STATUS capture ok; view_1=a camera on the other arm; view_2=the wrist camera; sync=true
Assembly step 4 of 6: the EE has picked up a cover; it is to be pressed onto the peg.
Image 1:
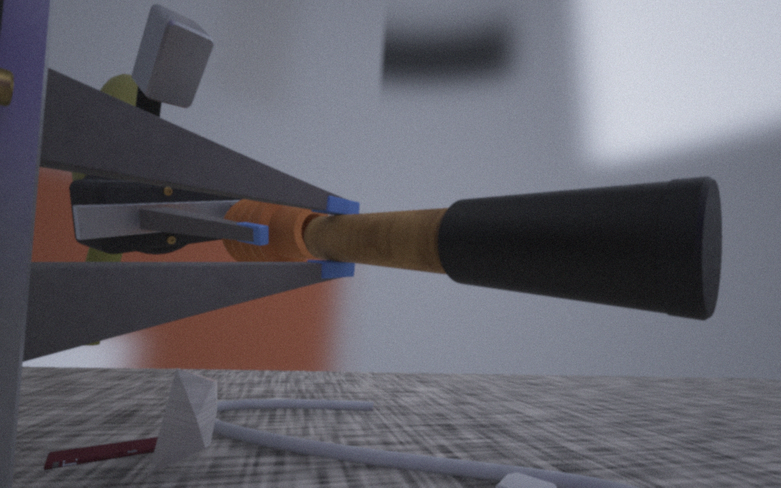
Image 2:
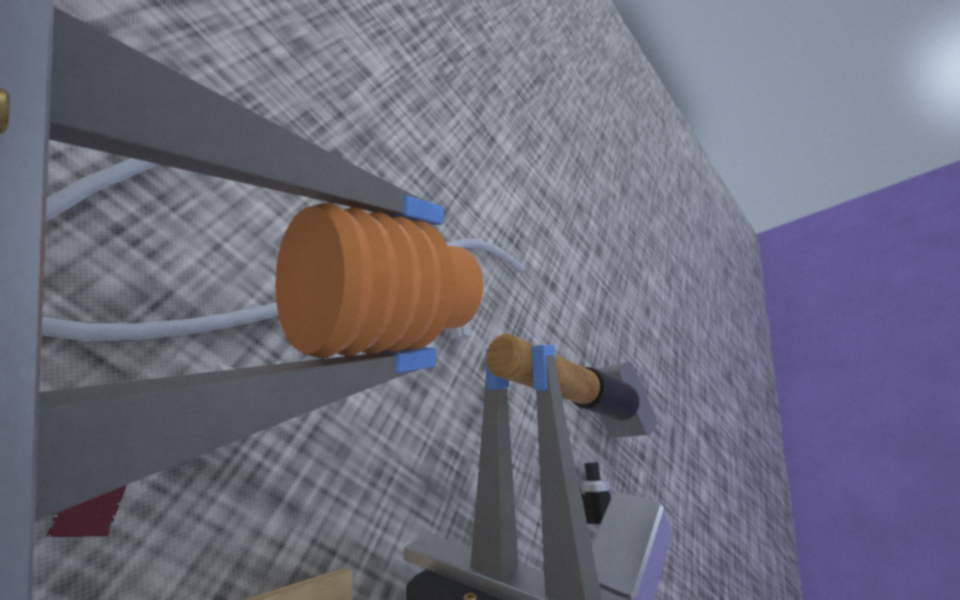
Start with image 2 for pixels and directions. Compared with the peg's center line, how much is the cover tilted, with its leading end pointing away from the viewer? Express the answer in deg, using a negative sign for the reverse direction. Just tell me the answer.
6
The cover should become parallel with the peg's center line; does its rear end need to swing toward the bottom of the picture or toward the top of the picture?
up
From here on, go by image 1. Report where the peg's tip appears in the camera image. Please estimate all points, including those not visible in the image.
(321, 237)
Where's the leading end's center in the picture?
(314, 231)
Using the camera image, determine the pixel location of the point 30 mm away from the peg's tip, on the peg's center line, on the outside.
(288, 236)
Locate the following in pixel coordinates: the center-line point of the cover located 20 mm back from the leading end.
(286, 231)
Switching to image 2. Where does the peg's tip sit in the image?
(499, 353)
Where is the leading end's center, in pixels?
(453, 287)
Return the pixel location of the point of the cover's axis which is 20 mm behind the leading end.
(404, 284)
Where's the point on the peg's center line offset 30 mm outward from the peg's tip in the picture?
(443, 331)
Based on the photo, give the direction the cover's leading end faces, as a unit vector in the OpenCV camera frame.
[0.67, 0.02, 0.74]
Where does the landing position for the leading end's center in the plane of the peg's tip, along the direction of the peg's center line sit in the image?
(510, 316)
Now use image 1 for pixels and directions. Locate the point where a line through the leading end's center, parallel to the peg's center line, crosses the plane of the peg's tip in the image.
(351, 231)
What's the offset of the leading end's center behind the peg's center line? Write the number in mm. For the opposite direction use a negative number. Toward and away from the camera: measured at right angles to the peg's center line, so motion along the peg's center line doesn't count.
14.3
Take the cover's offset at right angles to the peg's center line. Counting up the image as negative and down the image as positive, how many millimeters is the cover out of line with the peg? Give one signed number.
-2.5 mm
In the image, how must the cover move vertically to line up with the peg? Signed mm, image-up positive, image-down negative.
-2.5 mm
